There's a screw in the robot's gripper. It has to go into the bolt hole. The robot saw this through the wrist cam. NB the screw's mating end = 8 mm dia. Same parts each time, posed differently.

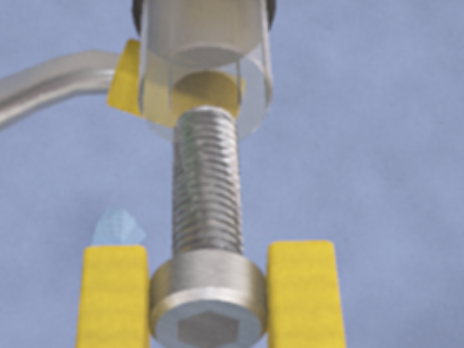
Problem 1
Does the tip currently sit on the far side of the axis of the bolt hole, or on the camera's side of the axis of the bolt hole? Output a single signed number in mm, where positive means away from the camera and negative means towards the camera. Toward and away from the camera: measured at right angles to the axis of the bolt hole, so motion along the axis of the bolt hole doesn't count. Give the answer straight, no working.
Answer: 0.0
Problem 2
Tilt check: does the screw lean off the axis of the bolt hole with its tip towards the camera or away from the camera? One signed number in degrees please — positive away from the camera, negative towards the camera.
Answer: 0
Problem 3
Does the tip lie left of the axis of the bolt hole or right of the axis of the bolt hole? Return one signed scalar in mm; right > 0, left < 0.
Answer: 0.0
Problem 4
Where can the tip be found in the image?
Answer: [205, 129]

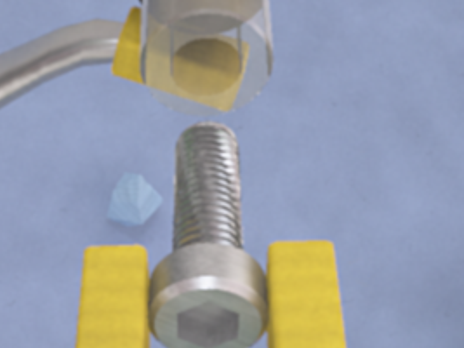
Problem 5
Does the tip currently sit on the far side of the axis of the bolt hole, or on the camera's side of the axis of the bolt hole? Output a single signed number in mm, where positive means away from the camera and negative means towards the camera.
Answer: 3.8
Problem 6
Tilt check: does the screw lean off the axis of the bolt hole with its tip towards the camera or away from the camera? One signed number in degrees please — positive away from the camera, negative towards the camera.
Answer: 9
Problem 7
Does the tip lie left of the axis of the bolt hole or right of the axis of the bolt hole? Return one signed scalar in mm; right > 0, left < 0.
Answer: -0.1
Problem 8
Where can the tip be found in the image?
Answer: [206, 146]

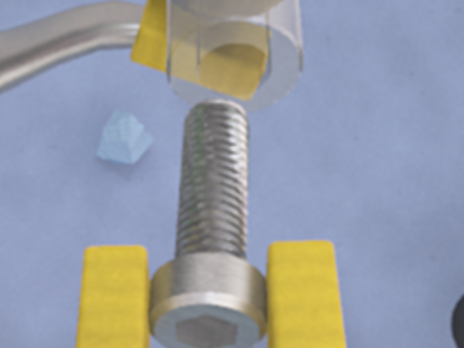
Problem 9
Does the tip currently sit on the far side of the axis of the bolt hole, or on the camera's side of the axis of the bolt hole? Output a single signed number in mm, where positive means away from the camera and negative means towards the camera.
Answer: 0.1
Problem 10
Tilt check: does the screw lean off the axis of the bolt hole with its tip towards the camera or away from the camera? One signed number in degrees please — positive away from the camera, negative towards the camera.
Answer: 5
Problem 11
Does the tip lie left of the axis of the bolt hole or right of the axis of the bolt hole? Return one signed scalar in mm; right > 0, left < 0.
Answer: -2.3
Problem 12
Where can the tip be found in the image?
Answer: [216, 121]

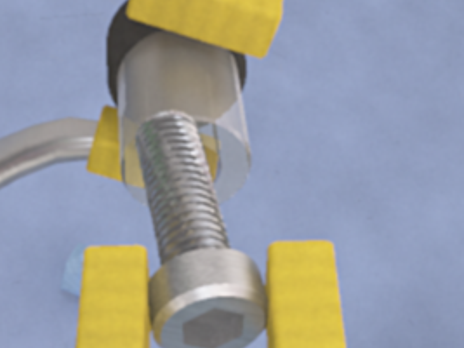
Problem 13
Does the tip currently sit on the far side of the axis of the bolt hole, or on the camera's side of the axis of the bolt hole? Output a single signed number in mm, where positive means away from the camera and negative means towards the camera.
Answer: -6.6
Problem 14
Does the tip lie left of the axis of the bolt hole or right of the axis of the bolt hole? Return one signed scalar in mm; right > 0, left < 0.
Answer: -2.0
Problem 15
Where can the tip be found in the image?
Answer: [166, 134]

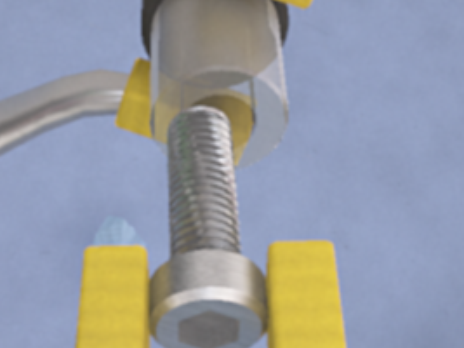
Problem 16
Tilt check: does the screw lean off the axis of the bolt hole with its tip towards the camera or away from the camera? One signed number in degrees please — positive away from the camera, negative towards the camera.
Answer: 0
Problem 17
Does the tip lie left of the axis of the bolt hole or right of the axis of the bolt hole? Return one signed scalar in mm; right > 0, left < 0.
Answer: -2.4
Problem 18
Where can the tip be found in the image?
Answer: [199, 129]

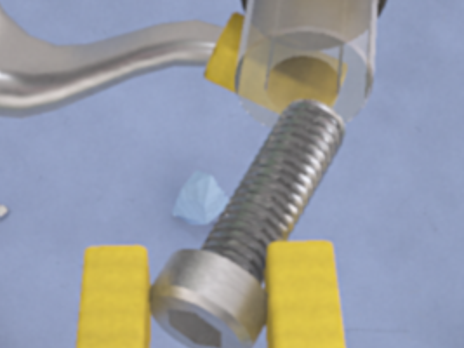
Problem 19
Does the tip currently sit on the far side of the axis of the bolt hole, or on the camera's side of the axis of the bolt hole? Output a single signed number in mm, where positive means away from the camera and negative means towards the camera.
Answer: -2.0
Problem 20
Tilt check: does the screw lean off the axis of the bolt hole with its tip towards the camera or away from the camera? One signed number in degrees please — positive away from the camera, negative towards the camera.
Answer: -5
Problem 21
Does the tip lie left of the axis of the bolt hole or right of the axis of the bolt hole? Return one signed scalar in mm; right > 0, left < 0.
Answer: 2.0
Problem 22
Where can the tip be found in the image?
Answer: [315, 123]

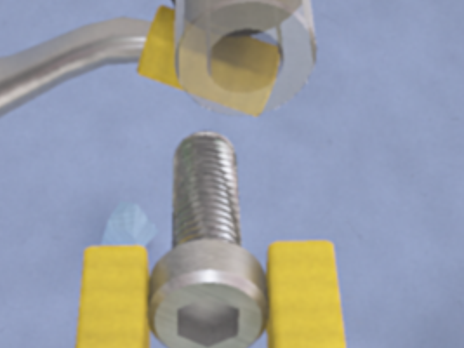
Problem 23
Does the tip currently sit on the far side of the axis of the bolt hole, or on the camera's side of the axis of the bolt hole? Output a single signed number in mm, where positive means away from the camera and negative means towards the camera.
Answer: 9.4
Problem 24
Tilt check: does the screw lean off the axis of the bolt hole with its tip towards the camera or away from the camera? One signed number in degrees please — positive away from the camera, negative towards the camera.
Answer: 10
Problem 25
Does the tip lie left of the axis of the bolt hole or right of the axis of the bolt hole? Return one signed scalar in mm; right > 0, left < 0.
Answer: -5.3
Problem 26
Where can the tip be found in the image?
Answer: [204, 157]

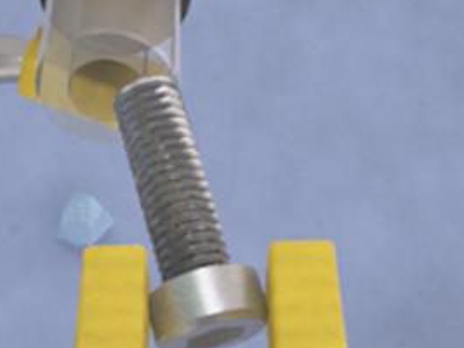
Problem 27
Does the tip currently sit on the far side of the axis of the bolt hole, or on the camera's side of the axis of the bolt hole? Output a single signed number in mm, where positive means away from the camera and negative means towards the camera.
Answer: -1.1
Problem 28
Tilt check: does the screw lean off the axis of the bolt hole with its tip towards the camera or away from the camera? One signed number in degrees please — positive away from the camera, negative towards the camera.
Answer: -15
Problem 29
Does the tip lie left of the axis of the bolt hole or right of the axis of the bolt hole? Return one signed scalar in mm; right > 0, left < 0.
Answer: 4.5
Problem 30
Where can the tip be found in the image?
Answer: [145, 95]
